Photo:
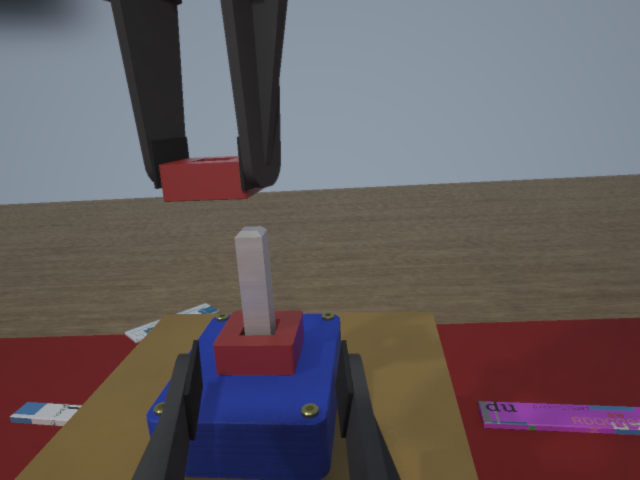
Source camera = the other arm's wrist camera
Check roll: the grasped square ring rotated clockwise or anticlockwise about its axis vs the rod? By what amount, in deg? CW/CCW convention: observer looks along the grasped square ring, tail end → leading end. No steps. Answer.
1° clockwise

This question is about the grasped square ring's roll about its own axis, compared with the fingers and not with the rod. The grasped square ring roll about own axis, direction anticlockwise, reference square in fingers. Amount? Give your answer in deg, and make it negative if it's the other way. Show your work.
Across its leading end, its midline runs from x=179, y=195 to x=258, y=192
Square in the fingers, that would run from x=186, y=193 to x=252, y=194
So it's rolled about 18° anticlockwise
=> 18

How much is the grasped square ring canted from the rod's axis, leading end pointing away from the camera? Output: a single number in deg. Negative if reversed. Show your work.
If it were straight, the grasped square ring would be seen about 80° from end-on
It's seen about 82° from end-on
Its tail end leans 82 - 80 = 2° further from the camera, so its leading end points nearer to the camera
=> -2

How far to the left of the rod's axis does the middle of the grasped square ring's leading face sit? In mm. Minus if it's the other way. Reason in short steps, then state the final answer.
Leading end at x=218, y=193, rod at x=250, y=228
Gap along the axis ≈ 13.1 mm
Pushed straight on, it lands at x=222, y=228
Its miss has a component of 28.1 px to the left
Scale that way ≈ 2.74 px/mm
Offset = 28.1 / 2.74 = 10.3 mm
=> 10.3

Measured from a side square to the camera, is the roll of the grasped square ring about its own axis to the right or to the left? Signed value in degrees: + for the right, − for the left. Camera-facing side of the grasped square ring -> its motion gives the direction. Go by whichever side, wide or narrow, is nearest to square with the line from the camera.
-19

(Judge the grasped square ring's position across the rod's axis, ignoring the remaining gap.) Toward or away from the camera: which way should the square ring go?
Toward the camera

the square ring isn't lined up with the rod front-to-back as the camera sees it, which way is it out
back, away from the camera

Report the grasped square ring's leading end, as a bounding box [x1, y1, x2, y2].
[162, 186, 267, 202]

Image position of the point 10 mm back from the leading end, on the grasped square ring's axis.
x=215, y=166

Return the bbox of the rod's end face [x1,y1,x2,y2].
[240, 226, 260, 231]

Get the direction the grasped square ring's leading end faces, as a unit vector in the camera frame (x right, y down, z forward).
[0.05, 0.97, 0.24]

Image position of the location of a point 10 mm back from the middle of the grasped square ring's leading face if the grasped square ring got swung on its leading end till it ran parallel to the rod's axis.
x=215, y=166

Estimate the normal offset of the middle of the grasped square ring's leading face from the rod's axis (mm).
11.0
